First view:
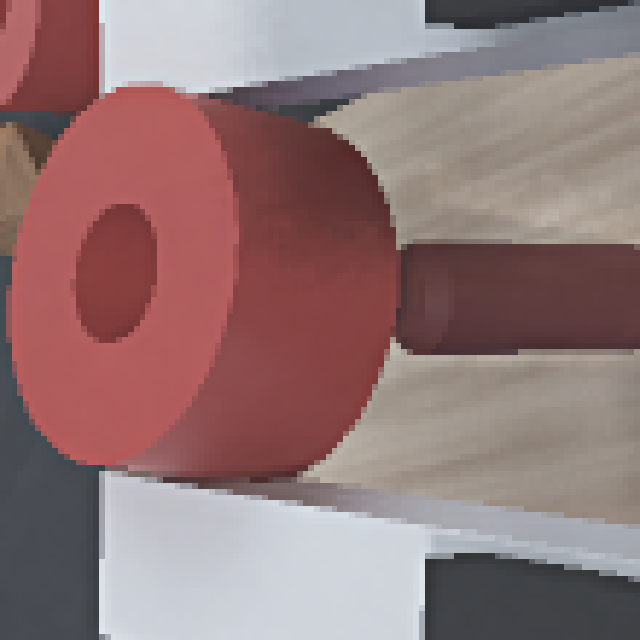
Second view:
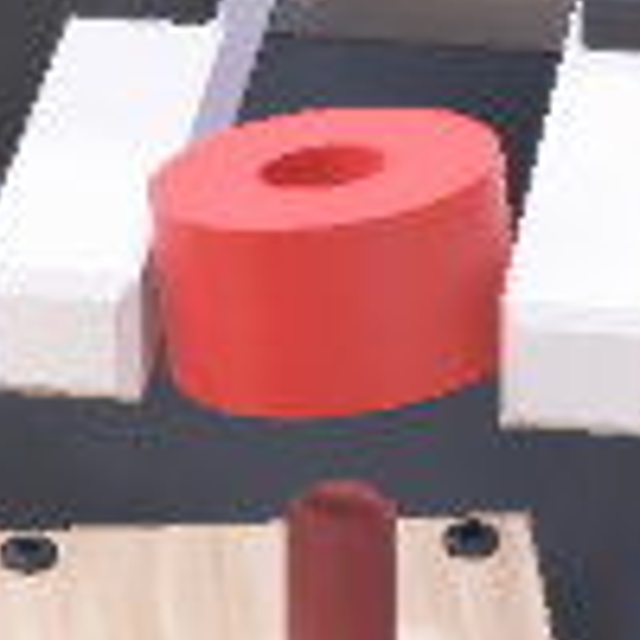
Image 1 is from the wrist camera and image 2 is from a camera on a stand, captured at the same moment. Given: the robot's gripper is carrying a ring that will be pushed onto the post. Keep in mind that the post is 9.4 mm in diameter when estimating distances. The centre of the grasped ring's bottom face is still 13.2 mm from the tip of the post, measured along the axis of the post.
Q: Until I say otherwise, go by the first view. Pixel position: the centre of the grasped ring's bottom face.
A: (276, 302)
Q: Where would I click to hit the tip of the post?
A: (402, 298)
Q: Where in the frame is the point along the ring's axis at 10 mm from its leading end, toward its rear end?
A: (178, 284)
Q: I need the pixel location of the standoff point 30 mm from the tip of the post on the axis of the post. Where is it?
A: (89, 299)
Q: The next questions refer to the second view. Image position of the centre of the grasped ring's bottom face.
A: (347, 354)
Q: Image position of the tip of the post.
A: (341, 498)
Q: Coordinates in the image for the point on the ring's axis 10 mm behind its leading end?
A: (331, 238)
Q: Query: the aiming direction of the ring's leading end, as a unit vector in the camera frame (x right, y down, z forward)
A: [0.11, 0.91, 0.39]
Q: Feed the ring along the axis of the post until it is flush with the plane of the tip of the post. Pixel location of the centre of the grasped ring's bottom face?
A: (346, 496)
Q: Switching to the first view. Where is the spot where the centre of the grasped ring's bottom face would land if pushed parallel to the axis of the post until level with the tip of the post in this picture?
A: (405, 302)
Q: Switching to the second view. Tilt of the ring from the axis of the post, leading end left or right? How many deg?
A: 7° right
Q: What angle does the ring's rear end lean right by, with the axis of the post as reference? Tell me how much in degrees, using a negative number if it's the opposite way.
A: -7
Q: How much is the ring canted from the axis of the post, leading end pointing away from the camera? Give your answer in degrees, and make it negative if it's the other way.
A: -7
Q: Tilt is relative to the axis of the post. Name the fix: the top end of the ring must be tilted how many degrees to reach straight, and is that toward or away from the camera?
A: 7 degrees toward the camera
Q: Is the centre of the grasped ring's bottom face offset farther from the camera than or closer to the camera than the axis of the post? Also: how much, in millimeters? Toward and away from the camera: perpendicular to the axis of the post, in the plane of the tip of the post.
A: 0.4 mm farther
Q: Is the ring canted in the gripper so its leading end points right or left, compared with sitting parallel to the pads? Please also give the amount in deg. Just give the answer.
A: 8° right
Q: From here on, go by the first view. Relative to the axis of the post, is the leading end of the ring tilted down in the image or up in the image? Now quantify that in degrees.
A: 8° down
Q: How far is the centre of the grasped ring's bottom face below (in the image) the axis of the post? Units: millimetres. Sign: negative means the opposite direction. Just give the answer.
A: 0.3
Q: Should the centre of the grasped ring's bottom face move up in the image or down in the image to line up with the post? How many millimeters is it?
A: 0.3 mm up
